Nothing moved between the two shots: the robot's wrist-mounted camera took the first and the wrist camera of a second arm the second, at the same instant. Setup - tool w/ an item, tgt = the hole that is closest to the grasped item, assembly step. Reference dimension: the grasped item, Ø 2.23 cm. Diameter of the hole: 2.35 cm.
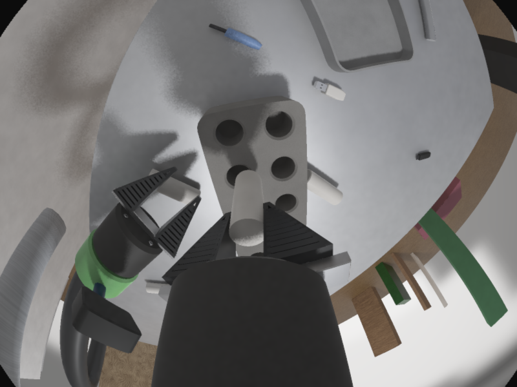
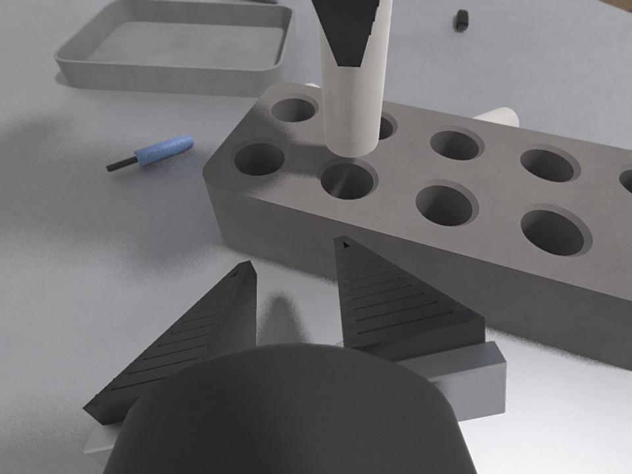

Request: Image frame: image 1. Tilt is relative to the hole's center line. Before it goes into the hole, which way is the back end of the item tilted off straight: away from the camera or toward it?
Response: The back end is tilted 3° toward the camera.
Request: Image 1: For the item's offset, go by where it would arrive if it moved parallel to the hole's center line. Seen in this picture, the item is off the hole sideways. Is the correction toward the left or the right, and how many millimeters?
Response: Toward the left, 7.8 mm
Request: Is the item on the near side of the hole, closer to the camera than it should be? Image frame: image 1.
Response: Yes
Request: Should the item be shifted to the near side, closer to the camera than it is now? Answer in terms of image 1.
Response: No
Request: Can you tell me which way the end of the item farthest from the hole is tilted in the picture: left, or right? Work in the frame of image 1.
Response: Left
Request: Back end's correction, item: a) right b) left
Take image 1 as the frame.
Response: a
